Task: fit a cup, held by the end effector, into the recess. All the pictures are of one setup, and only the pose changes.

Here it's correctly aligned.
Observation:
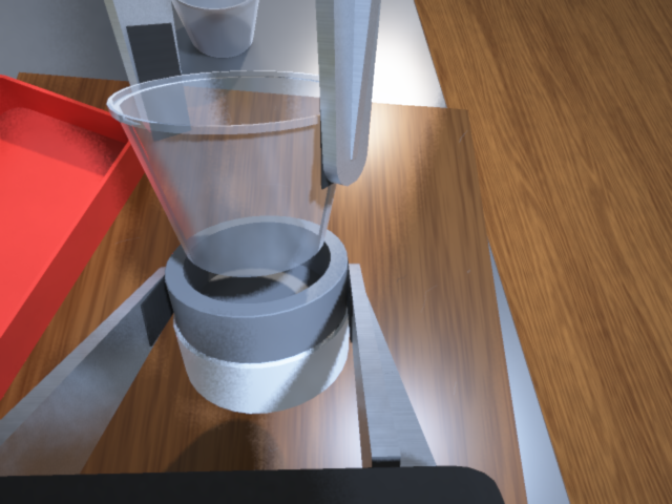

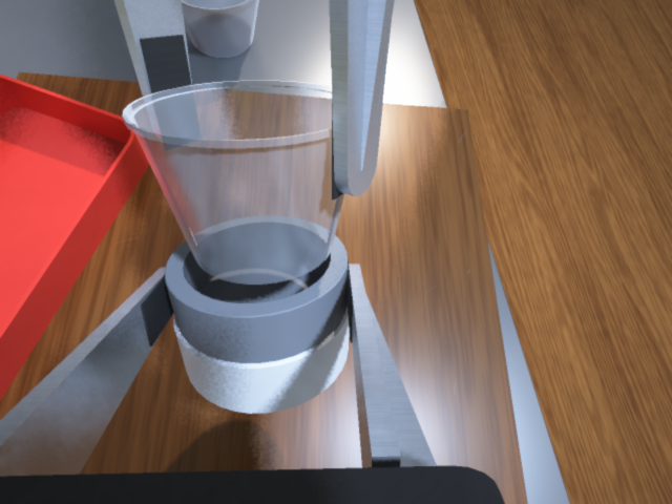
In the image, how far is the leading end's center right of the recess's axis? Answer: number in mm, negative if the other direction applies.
3.1
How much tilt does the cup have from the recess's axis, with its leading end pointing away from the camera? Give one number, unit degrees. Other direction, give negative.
0
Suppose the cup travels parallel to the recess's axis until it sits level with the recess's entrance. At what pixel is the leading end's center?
(266, 256)

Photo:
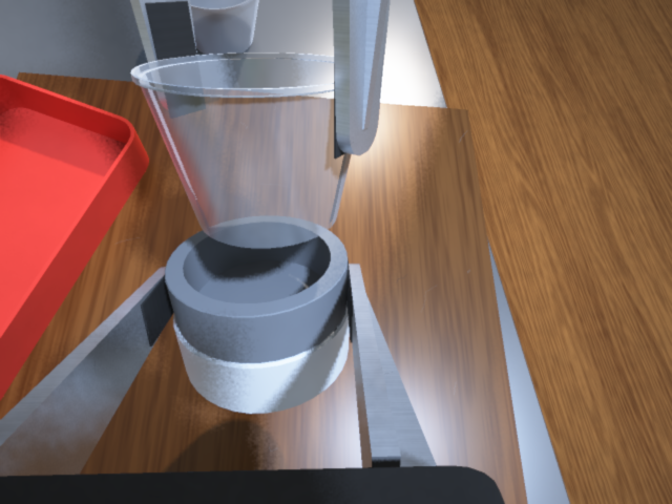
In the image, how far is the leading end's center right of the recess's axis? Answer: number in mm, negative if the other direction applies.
6.3
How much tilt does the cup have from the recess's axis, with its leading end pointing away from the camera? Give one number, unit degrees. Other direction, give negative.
-1
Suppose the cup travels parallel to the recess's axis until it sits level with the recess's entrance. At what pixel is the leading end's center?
(272, 246)

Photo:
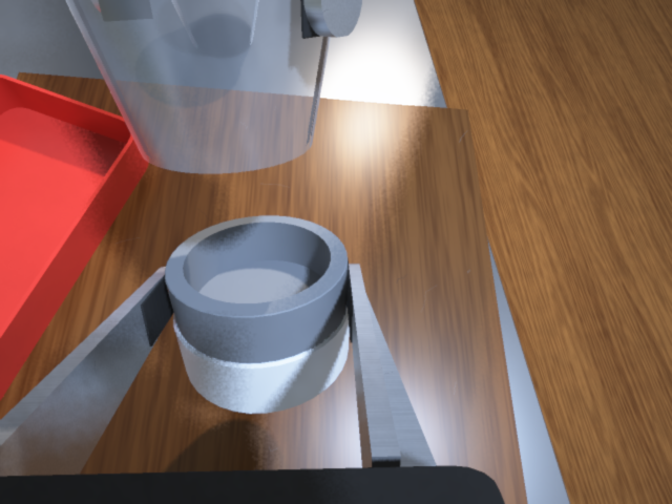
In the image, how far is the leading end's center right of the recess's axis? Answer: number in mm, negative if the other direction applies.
-5.1
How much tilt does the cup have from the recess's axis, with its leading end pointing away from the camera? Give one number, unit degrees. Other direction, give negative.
0
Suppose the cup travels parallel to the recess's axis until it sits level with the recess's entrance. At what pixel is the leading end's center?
(246, 266)

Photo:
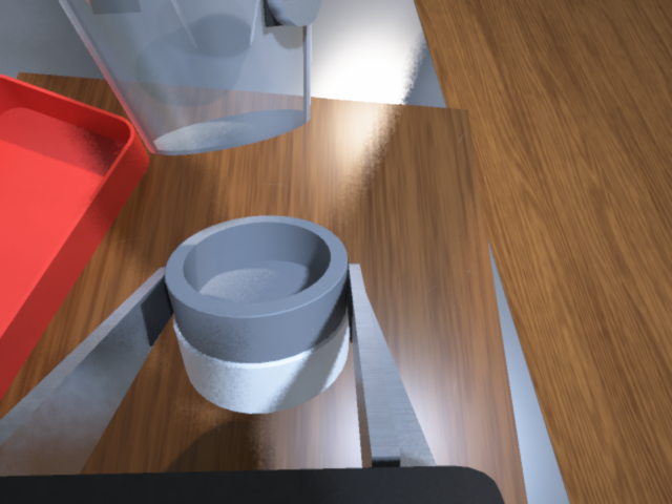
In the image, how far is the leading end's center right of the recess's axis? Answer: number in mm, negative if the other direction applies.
-4.1
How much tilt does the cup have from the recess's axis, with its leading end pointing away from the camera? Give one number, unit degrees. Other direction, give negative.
-6
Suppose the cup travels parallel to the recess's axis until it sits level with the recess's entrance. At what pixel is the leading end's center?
(248, 256)

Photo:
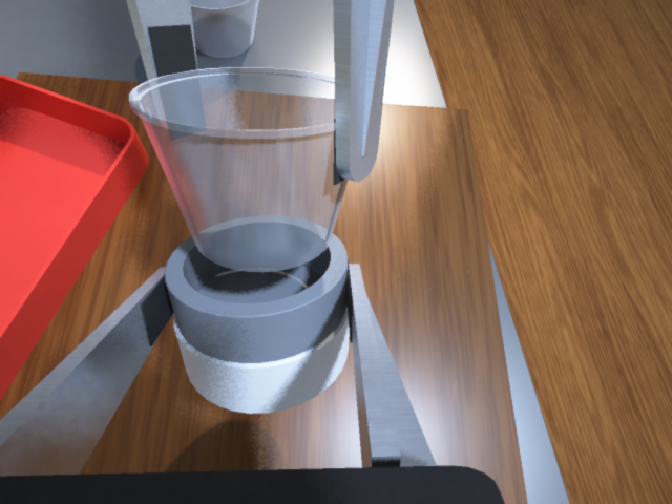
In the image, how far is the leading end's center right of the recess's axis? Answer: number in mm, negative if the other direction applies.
3.7
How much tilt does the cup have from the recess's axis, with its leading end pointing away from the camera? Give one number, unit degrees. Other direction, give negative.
2
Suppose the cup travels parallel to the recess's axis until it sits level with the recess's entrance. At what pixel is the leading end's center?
(267, 250)

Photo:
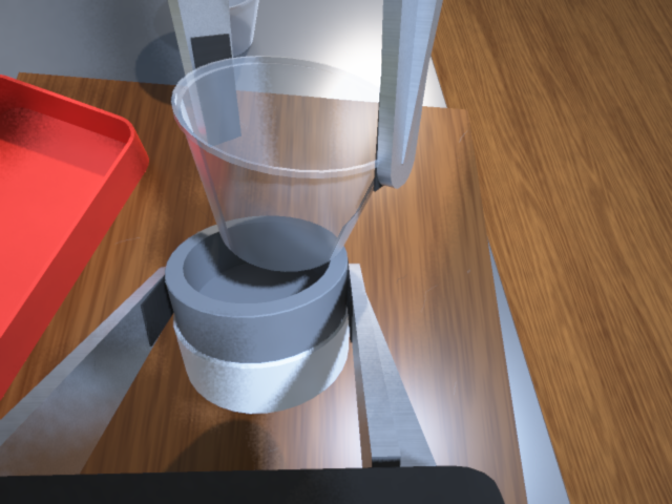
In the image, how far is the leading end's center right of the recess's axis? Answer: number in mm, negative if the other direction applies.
12.1
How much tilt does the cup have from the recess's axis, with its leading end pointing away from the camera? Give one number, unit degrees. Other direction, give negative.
14
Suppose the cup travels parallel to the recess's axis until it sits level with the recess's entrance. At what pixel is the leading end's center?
(285, 238)

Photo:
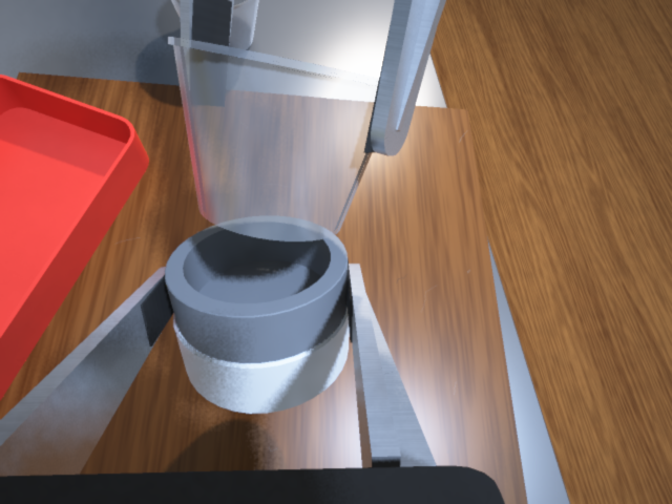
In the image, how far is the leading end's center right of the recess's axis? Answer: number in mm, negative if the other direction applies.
7.2
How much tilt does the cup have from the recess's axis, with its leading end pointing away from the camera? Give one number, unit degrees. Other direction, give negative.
-8
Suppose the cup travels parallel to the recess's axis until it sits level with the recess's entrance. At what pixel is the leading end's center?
(275, 253)
